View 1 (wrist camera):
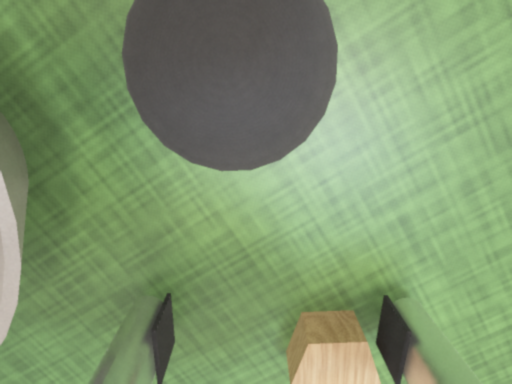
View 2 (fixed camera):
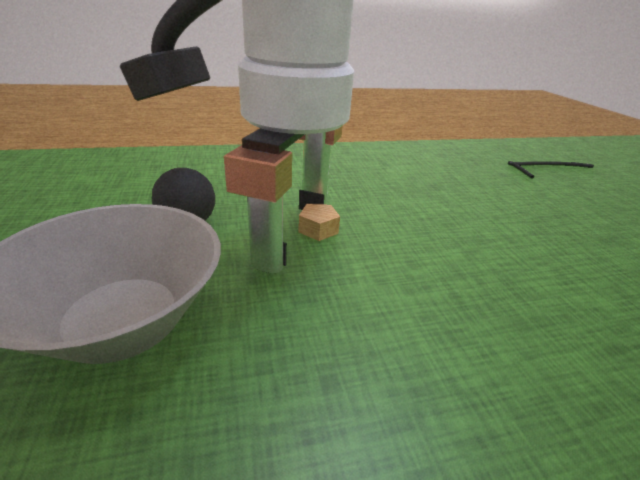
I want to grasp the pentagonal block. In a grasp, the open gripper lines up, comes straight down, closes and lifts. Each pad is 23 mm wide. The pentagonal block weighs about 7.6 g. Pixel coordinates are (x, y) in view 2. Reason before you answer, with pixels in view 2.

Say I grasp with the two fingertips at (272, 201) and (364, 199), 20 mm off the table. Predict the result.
Way in: clear.
Between the pads: nothing. They close 3 mm short of it.
Answer: The fingers miss it, and close on air.
